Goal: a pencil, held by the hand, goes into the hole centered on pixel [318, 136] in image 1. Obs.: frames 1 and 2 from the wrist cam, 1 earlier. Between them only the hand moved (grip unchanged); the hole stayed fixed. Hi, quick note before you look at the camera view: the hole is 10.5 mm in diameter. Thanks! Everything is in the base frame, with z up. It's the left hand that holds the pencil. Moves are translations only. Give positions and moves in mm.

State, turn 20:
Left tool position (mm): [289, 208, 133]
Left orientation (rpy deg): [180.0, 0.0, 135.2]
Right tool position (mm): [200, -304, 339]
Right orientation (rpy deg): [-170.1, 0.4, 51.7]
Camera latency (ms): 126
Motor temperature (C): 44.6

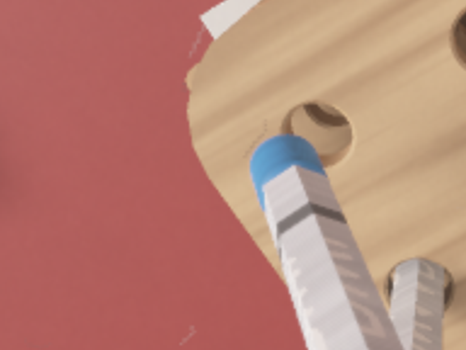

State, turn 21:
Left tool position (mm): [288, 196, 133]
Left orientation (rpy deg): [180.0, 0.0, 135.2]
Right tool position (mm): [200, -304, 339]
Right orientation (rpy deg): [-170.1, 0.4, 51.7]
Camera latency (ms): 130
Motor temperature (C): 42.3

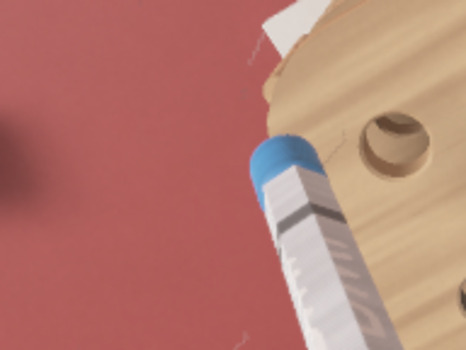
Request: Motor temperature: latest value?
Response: 42.3 C
